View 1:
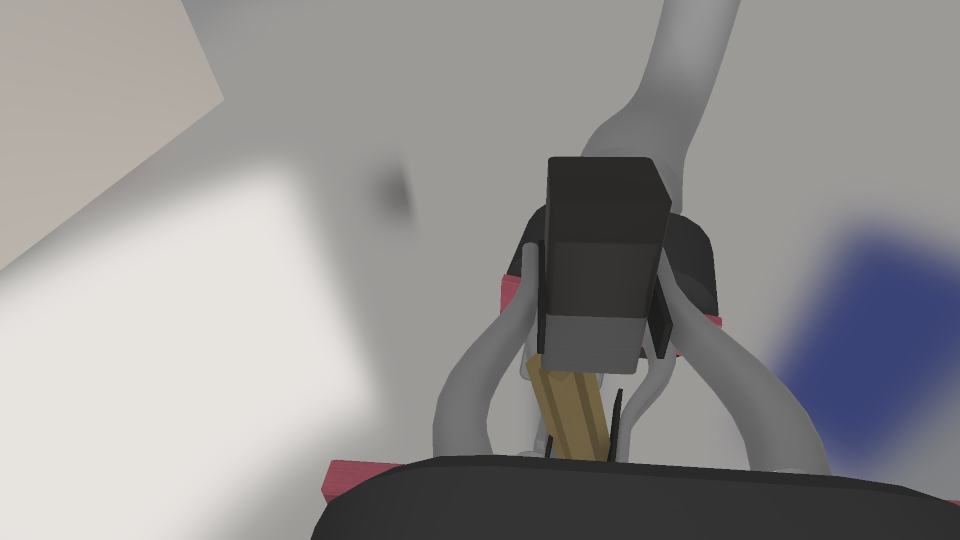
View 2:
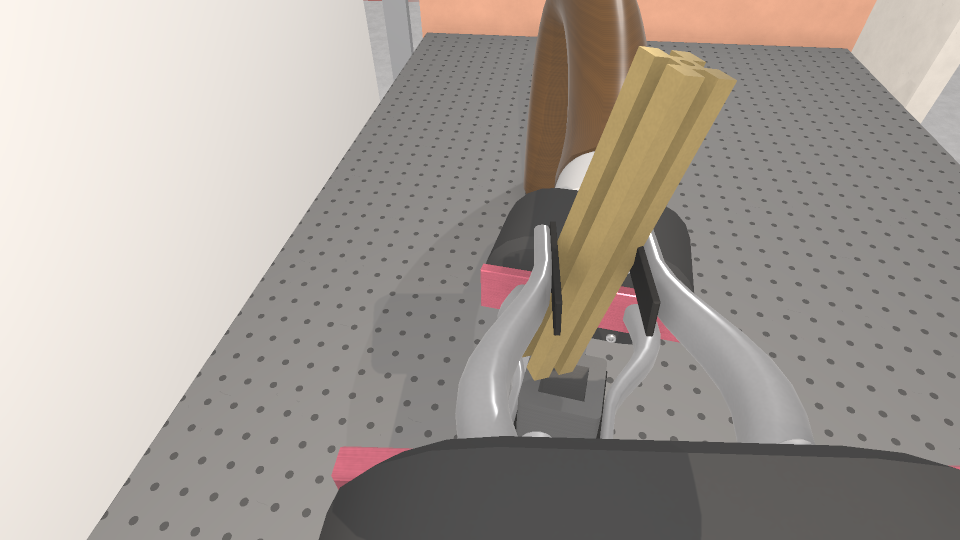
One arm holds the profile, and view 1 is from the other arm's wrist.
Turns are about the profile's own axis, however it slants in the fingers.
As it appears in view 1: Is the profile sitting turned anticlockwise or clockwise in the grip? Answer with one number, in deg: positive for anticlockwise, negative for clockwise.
-28
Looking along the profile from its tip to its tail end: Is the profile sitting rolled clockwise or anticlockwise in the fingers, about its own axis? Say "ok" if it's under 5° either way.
Clockwise
